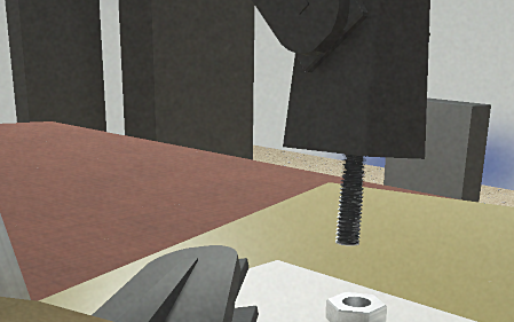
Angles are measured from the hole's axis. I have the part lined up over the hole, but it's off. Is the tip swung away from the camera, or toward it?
Toward the camera.
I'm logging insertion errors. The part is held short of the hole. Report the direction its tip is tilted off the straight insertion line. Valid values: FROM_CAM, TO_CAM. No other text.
TO_CAM
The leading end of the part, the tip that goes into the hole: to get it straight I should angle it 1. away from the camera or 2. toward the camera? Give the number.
1
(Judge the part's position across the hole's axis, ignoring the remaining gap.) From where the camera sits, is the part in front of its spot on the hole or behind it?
behind
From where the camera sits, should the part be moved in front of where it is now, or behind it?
in front
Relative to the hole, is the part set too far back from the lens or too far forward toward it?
Too far back from the lens, 1 mm.
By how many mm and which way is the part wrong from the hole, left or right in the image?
3 mm left
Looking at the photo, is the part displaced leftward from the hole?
Yes
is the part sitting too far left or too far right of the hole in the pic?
too far left
